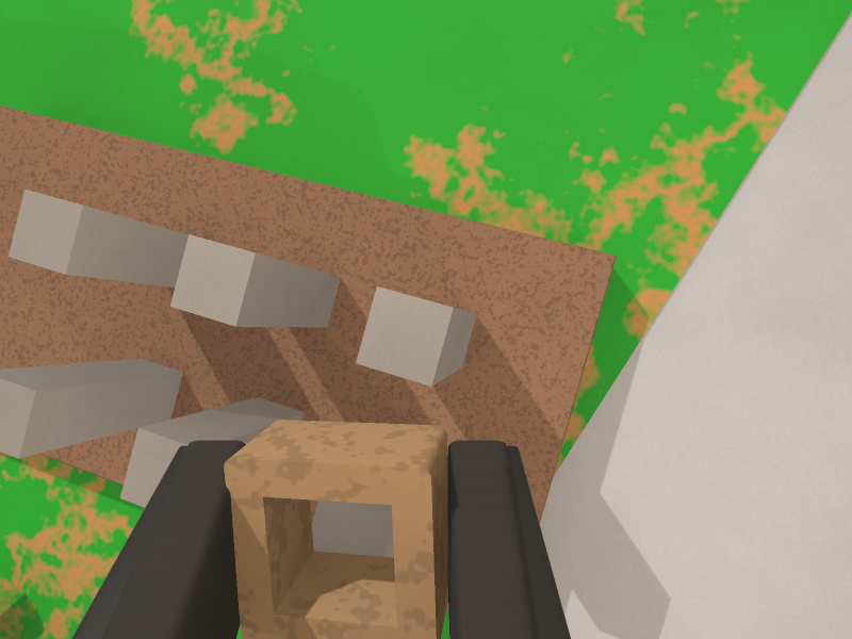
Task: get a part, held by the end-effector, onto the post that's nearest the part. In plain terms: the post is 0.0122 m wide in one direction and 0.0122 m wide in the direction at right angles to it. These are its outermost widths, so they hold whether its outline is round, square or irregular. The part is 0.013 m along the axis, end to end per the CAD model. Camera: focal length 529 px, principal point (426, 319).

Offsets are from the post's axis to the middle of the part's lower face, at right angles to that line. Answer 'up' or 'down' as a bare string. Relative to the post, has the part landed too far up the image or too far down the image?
up

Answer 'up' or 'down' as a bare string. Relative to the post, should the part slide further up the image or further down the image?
down

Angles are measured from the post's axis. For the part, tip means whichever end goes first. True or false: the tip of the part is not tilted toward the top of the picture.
False

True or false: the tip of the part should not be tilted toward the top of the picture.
True

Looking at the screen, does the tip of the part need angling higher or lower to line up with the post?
Lower

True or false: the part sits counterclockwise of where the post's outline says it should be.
True.

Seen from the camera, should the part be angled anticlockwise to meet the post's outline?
No

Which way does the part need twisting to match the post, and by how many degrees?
Clockwise, 16°

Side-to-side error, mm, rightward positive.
3.6 mm
